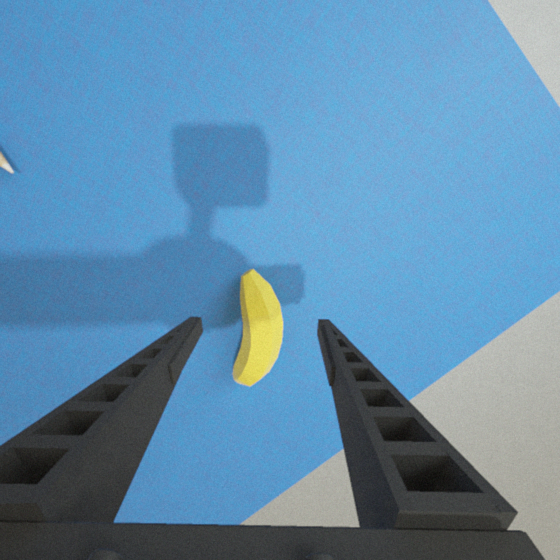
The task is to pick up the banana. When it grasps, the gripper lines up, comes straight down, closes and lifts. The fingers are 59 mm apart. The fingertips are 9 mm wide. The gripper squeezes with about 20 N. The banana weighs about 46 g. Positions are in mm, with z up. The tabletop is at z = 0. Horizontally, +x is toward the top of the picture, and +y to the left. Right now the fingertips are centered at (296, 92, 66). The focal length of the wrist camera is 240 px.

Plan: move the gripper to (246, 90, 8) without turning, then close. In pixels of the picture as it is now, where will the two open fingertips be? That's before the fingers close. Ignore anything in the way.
(233, 339) and (306, 341)

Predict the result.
It's held firmly, and lifts cleanly.

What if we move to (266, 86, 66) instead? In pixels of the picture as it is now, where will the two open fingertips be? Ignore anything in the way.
(219, 370) and (324, 372)

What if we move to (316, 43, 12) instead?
(293, 258) and (378, 259)

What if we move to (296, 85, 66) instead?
(215, 324) and (330, 326)

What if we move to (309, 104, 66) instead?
(174, 301) and (293, 304)

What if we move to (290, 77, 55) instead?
(235, 324) and (340, 326)

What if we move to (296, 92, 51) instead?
(210, 310) and (313, 312)

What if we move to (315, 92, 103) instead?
(162, 335) and (335, 338)

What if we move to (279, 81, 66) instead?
(226, 352) and (335, 354)
